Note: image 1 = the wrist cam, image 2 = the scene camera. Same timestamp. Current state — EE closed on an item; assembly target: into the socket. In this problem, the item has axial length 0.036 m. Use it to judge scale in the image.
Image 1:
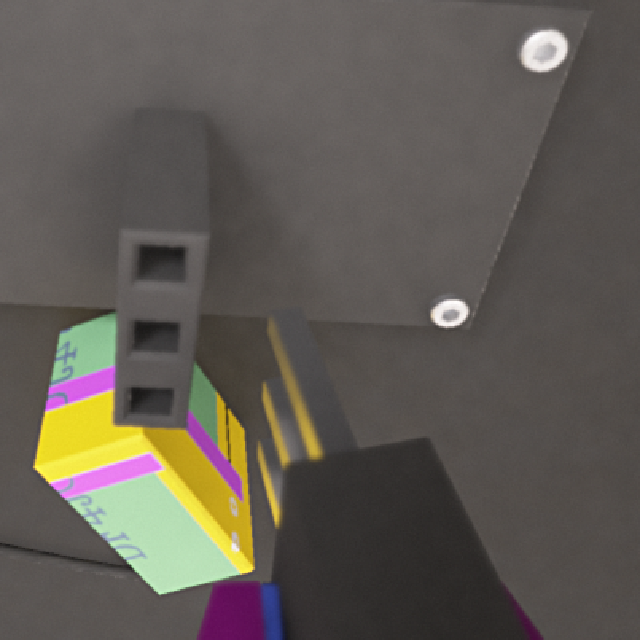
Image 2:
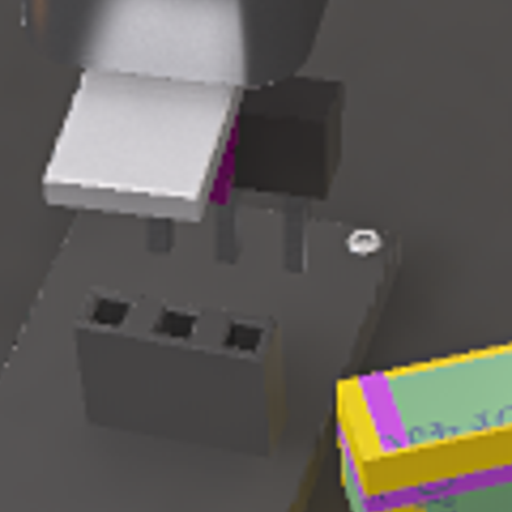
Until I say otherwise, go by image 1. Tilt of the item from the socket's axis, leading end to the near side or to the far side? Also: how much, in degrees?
near side, 2°
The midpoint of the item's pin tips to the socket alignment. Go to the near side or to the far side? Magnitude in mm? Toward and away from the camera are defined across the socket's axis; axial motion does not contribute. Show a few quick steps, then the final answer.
Image 1: leading end at (277, 387), socket at (156, 341)
Image 2: leading end at (227, 257), socket at (176, 322)
Let g be the gap along the axis, d the offset away from image 1's camera, and s the offset to the right in image 1
s ≈ 14.5 mm
In image 1 it looks 4.7 mm out along the axis: 0.77 g + 0.64 d - 0.07 s = 4.7
In image 2 it looks 10.0 mm across the axis (right is positive): 0.96 d + 0.27 s = 10.0
Solving: g = 2.2 mm, d = 6.3 mm
Answer: near side, 6.3 mm
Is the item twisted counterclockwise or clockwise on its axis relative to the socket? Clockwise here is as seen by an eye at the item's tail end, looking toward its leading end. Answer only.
counterclockwise
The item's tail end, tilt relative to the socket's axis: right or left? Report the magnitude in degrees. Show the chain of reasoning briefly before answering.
Leading end at (277, 387)
20 mm back along its center line: (336, 566)
If it were straight, that would be at (300, 567)
The difference has a component of 36.6 px right
At about 10.27 px/mm, that's 36.6 / 10.27 = 3.6 mm
Its tail end leans asin(3.6 / 20) = 10° that way, so its leading end points left
Answer: right, 10°
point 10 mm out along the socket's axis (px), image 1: (152, 417)
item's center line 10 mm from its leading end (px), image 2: (227, 210)
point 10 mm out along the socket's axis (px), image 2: (172, 282)
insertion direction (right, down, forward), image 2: [-0.04, 0.69, 0.72]
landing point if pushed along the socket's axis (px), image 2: (228, 265)
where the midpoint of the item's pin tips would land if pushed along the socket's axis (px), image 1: (275, 373)
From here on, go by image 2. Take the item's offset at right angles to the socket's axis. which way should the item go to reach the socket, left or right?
left
